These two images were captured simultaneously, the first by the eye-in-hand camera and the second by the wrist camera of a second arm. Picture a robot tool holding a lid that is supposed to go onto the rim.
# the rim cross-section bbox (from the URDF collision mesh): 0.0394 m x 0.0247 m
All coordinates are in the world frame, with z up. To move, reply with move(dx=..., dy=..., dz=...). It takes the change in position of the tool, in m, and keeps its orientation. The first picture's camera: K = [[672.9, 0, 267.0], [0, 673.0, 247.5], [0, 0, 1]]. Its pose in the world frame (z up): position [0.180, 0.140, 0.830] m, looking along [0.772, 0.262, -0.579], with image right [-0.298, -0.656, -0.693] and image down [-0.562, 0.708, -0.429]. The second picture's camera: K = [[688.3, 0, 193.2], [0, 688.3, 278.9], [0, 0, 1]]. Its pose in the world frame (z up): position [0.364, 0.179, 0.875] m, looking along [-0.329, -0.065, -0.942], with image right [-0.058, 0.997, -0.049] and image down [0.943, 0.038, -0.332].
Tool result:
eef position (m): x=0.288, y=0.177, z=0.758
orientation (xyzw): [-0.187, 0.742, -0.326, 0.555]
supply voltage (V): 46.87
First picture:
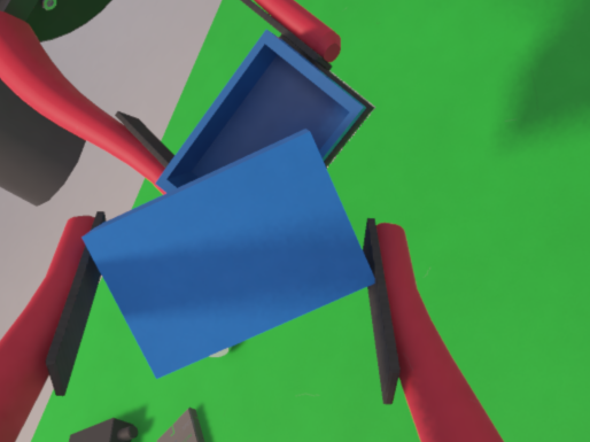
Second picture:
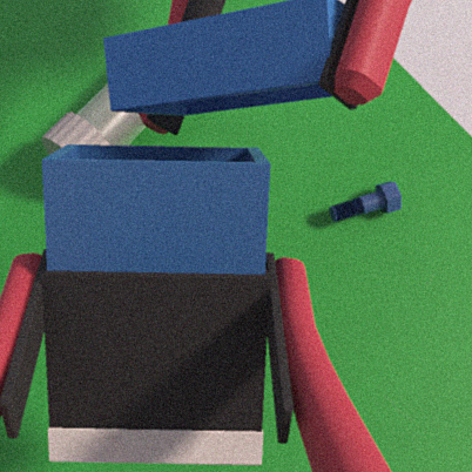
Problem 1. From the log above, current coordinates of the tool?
x=0.288, y=0.177, z=0.758

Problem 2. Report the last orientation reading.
[-0.187, 0.742, -0.326, 0.555]
